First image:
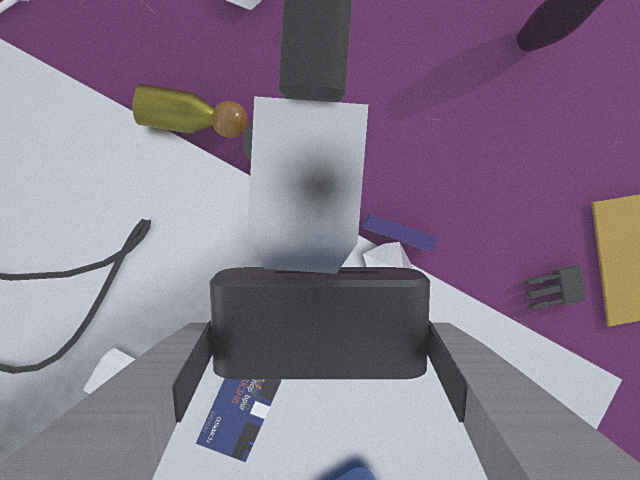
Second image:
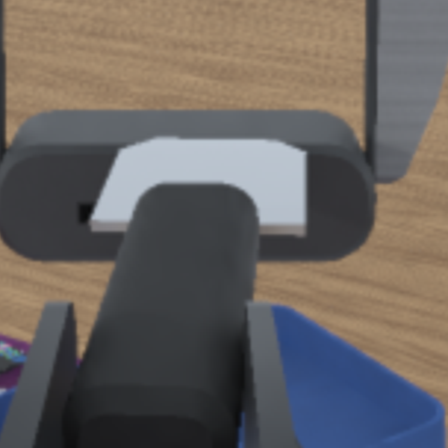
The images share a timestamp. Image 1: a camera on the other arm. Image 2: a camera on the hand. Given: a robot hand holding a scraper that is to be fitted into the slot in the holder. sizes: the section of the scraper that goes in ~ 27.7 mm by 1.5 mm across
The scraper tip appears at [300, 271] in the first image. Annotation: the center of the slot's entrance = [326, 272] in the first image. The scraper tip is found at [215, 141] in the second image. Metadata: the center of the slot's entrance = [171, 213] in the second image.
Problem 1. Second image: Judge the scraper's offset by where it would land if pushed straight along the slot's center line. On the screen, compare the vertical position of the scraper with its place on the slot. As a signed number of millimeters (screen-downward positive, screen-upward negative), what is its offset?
-12.2 mm

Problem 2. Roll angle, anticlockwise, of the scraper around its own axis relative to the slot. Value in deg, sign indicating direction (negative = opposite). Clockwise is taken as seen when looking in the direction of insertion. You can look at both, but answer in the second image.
0

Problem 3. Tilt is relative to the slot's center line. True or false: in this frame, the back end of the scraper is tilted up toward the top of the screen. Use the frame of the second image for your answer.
False

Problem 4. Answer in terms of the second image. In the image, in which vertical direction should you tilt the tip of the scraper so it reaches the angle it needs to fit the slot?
Down
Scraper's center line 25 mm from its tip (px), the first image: [306, 171]
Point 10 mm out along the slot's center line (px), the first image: [327, 237]
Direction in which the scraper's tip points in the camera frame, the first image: [-0.07, 0.99, 0.11]
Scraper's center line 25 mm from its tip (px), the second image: [205, 189]
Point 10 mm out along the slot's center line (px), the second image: [170, 231]
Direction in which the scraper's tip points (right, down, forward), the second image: [0.07, -0.29, 0.95]
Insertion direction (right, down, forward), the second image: [0.00, -0.25, 0.97]
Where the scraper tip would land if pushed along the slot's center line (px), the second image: [215, 137]
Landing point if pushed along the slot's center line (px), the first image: [300, 282]
